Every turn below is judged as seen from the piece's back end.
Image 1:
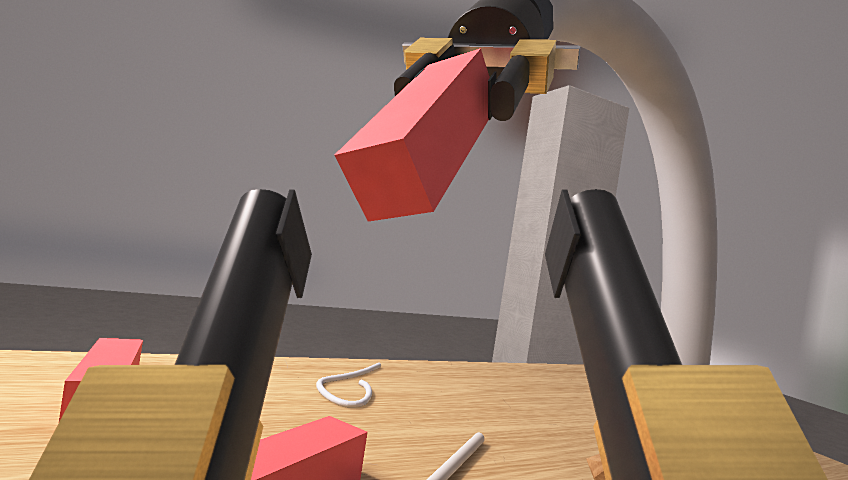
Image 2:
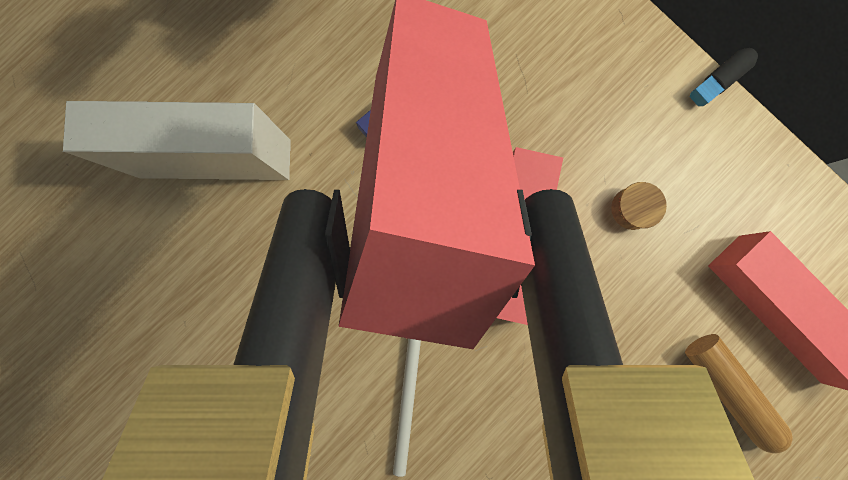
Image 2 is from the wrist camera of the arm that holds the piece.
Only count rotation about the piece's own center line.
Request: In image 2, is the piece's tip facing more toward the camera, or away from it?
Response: Away

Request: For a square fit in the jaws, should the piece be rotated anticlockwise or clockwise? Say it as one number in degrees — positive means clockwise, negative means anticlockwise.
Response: -18
